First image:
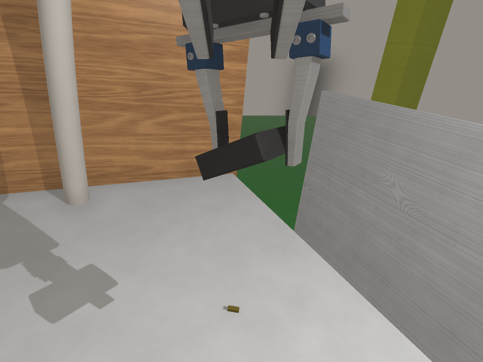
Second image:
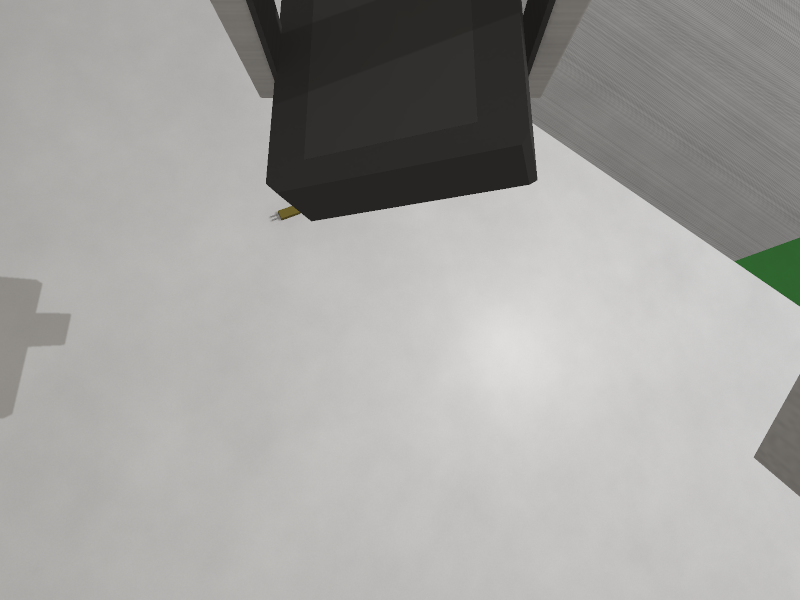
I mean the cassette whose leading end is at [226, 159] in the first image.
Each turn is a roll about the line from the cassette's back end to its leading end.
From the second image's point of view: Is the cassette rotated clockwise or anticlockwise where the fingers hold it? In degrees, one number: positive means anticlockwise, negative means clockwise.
20

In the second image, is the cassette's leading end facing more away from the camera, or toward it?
Toward

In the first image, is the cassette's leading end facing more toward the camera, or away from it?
Toward

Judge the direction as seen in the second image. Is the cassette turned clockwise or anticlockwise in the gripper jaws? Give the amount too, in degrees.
20° anticlockwise

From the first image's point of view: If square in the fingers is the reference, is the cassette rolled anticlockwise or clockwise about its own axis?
Anticlockwise
